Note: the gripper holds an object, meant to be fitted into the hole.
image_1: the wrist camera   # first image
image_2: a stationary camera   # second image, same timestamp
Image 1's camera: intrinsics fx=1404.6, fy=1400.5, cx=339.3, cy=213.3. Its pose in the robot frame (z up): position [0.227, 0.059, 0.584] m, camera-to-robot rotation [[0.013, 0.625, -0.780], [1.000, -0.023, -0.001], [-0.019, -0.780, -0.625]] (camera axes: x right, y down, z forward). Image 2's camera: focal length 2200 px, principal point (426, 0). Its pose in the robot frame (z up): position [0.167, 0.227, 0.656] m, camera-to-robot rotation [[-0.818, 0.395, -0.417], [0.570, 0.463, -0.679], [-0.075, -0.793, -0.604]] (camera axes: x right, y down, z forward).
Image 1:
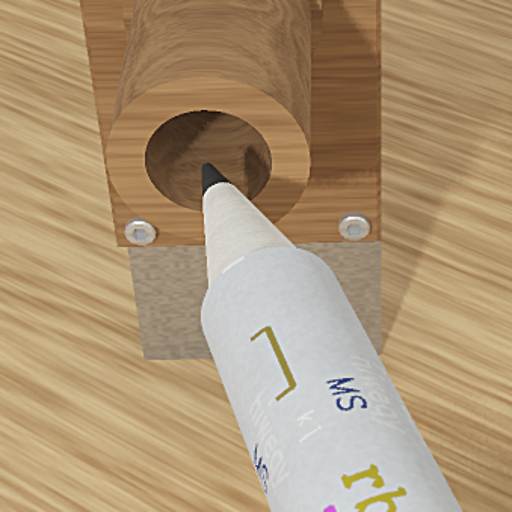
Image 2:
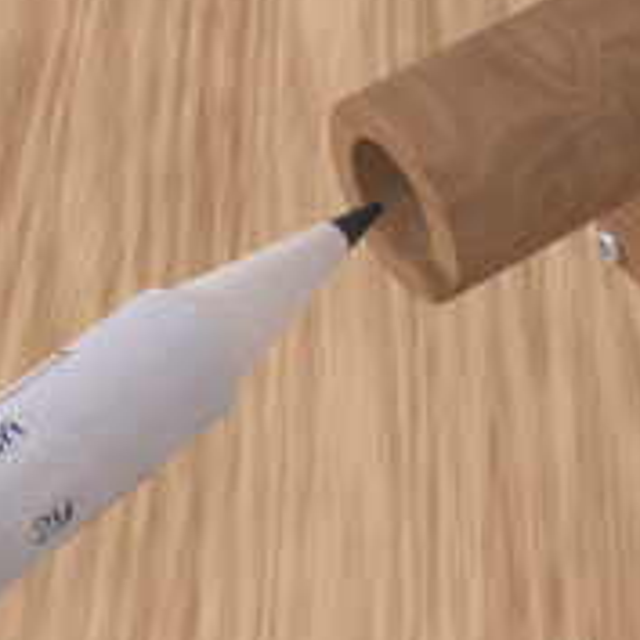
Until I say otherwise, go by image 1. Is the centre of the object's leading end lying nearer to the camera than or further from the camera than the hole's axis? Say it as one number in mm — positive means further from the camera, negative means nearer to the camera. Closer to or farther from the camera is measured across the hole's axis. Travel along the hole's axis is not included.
0

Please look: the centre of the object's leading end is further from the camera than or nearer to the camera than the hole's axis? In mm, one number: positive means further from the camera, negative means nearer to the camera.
0

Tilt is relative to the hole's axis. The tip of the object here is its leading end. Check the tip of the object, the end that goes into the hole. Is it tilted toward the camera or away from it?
Away from it

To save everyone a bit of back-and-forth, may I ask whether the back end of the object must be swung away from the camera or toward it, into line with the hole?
Away

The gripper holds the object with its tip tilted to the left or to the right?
The tip is tilted to the left.

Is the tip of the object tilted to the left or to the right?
The tip is tilted to the left.
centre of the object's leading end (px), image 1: (207, 168)
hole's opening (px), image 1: (208, 162)
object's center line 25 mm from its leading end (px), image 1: (248, 258)
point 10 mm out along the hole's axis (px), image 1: (204, 204)
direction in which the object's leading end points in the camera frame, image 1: [-0.29, -0.50, 0.81]
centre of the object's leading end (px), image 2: (378, 206)
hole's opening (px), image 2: (390, 202)
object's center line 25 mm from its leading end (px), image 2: (249, 303)
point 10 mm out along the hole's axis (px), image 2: (327, 235)
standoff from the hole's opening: 2 mm
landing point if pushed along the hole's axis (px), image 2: (390, 200)
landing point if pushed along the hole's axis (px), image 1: (208, 160)

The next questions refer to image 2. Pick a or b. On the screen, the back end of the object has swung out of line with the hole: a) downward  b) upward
a
